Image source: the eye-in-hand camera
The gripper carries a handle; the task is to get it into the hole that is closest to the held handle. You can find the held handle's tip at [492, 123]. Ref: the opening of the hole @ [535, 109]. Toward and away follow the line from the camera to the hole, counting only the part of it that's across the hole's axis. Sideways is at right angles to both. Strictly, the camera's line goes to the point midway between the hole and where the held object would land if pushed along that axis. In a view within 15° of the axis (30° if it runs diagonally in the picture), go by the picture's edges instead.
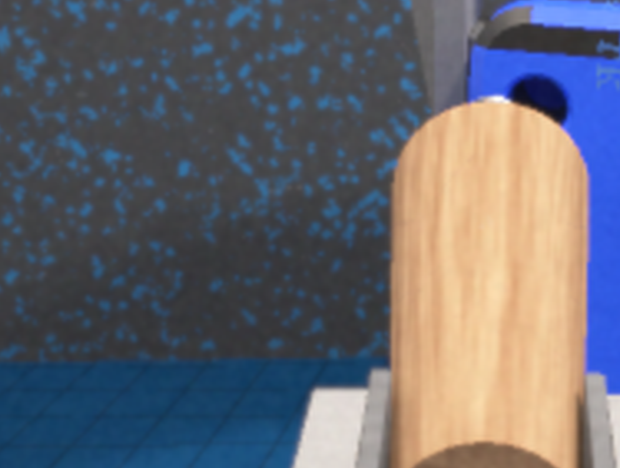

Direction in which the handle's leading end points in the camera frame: [0.01, -0.43, 0.90]
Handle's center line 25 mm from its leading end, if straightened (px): [455, 178]
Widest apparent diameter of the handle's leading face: 60 px
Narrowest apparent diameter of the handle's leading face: 55 px
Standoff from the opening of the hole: 9.6 mm
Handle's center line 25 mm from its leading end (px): [490, 214]
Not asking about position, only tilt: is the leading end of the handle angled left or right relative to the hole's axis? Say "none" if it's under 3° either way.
Left
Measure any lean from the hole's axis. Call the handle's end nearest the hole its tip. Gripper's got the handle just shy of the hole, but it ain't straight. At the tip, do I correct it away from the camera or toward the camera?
Away
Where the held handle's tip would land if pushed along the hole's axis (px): [503, 105]
